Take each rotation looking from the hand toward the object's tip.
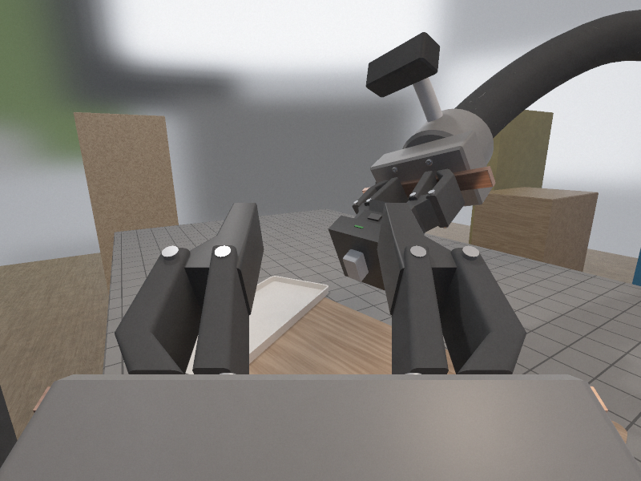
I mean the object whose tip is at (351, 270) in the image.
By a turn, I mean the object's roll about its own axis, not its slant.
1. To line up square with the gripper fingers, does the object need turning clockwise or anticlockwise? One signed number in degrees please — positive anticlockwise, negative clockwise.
-17.5
